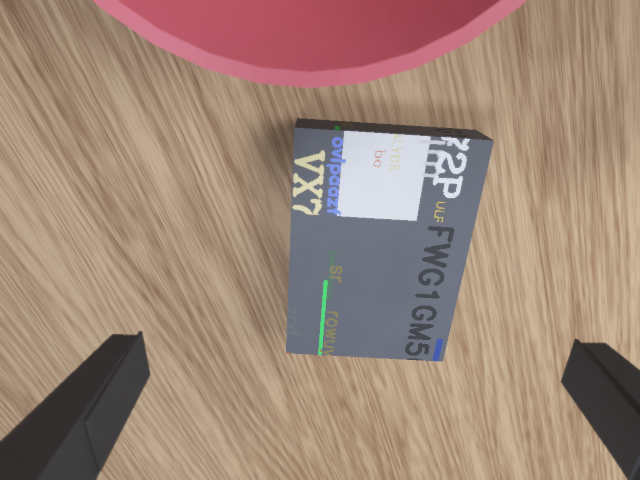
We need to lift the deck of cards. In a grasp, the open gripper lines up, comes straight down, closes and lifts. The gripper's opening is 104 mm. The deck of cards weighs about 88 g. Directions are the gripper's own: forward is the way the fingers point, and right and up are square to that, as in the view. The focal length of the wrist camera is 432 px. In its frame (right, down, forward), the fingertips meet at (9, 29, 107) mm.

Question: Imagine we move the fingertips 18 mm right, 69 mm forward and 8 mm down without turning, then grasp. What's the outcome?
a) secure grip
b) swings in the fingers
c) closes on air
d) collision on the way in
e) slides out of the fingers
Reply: a
